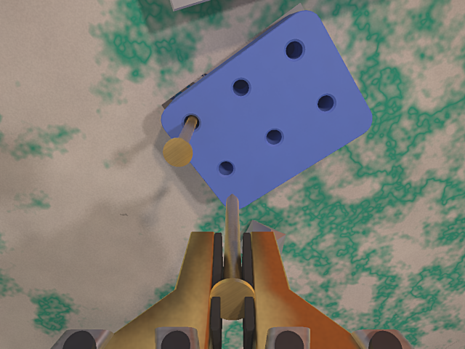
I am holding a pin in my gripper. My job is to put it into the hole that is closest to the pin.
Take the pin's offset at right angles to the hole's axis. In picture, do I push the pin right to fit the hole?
No
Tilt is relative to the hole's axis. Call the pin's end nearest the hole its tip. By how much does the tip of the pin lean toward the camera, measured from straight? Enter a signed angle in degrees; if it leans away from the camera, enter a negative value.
-4°
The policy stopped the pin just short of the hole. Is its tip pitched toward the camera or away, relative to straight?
Its tip is pitched away from the camera.
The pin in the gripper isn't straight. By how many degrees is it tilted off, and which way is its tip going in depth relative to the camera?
4°, tip away from the camera
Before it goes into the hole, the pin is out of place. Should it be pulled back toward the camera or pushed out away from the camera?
Pushed out
